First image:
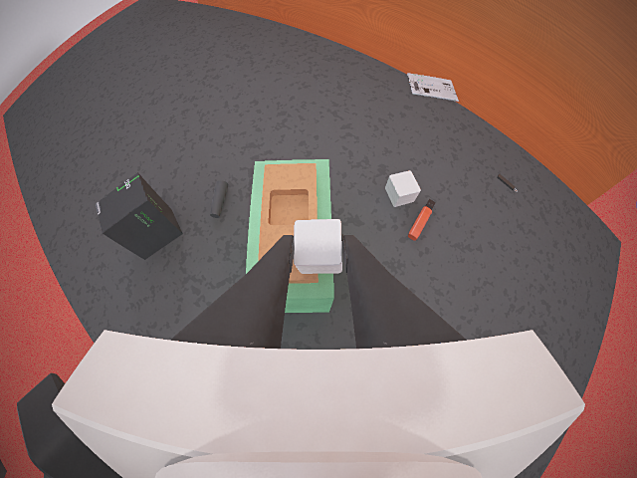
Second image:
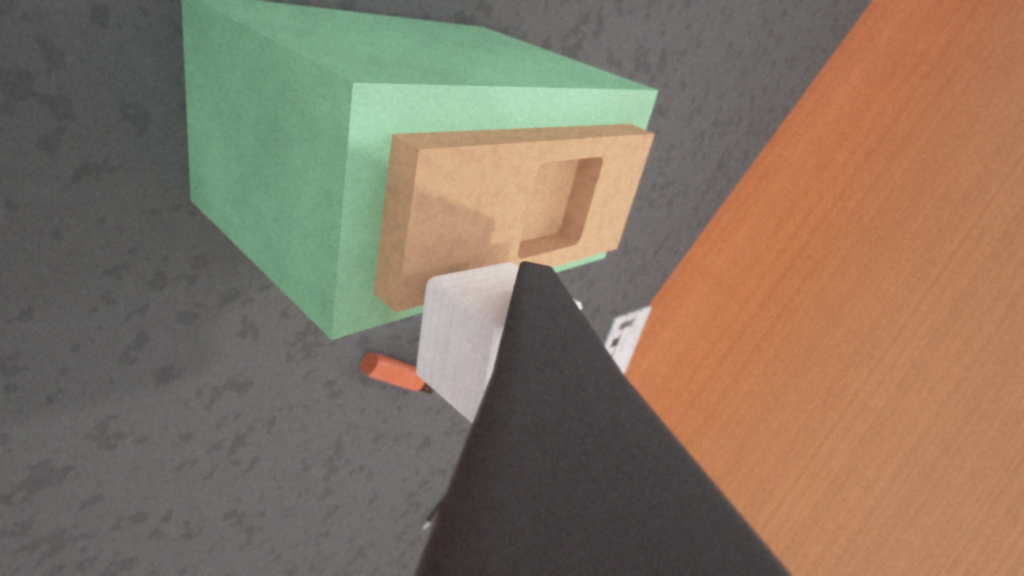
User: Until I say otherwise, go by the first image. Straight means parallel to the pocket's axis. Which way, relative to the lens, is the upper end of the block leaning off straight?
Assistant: Toward the lens
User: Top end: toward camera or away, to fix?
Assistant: away
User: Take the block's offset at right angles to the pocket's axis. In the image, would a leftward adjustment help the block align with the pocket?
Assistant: Yes
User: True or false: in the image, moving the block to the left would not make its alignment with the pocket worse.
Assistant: True
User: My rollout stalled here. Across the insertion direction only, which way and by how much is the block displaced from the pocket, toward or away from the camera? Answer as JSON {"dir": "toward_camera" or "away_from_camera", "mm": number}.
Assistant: {"dir": "toward_camera", "mm": 38.8}
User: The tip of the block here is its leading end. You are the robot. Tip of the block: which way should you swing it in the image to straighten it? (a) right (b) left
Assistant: b
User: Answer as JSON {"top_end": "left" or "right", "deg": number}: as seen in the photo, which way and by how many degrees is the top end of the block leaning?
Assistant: {"top_end": "left", "deg": 5}
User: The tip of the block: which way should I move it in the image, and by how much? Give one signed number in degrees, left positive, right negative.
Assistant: 5°
